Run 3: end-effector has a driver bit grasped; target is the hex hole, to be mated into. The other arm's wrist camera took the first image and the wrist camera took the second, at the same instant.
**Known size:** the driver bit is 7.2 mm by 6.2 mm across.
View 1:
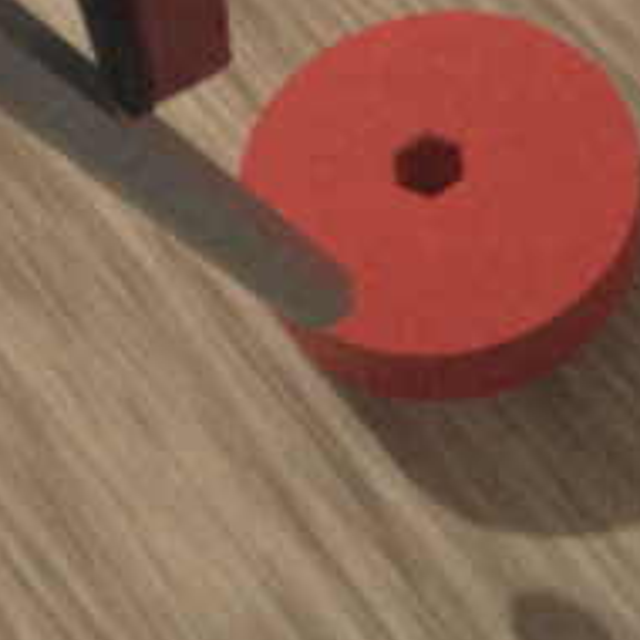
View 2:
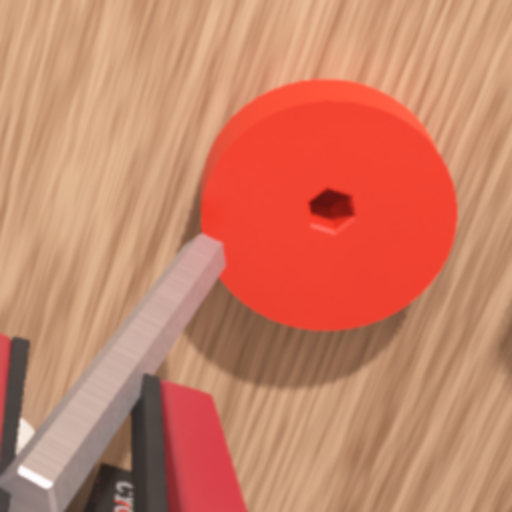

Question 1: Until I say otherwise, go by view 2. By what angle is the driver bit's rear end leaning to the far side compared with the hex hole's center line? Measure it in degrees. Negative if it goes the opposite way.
-10
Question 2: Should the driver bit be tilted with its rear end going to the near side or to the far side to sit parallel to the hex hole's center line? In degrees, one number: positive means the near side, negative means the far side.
-10
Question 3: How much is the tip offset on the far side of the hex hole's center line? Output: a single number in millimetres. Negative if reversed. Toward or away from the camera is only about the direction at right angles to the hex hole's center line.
+1.2
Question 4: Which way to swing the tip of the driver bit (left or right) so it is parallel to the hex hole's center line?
Left
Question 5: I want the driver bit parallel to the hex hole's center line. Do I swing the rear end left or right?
Right
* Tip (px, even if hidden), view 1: [325, 300]
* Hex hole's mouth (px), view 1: [430, 164]
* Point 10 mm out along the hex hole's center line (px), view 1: [417, 110]
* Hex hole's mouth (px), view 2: [331, 210]
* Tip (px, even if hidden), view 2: [205, 254]
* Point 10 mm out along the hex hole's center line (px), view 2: [339, 240]
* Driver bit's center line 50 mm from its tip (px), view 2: [100, 398]
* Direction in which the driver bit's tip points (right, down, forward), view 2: [0.31, -0.15, 0.94]
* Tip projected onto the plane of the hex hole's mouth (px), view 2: [204, 234]
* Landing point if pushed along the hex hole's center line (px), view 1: [337, 334]
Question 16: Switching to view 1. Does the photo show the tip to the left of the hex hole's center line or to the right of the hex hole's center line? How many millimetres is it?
Left, 13.4 mm
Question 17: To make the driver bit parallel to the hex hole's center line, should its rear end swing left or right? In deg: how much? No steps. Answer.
Right, 17 deg
